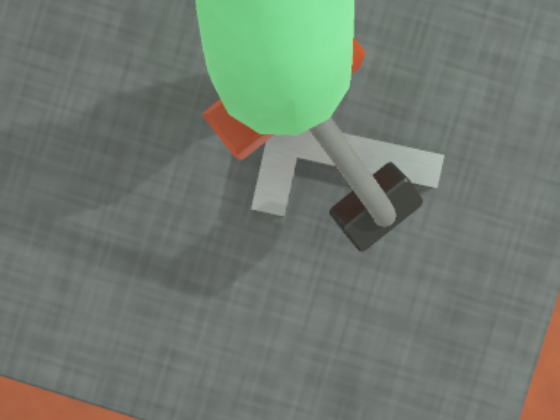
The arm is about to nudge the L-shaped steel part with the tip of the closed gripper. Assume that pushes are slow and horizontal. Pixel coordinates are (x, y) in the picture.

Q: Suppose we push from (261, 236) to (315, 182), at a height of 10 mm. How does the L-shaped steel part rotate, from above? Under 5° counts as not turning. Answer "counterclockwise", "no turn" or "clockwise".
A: no turn
